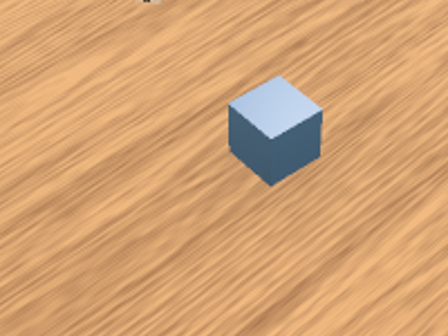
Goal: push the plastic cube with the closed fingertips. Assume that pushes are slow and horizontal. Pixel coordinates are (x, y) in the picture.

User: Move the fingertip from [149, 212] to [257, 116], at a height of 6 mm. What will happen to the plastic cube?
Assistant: It slides, and turns clockwise by about 60° (seen from above).
